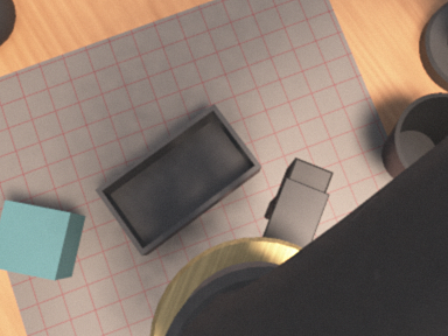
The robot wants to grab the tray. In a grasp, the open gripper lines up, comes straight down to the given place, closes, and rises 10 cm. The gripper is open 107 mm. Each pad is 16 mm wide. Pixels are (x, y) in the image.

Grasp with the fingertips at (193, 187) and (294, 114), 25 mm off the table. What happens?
It's held firmly, and lifts cleanly.
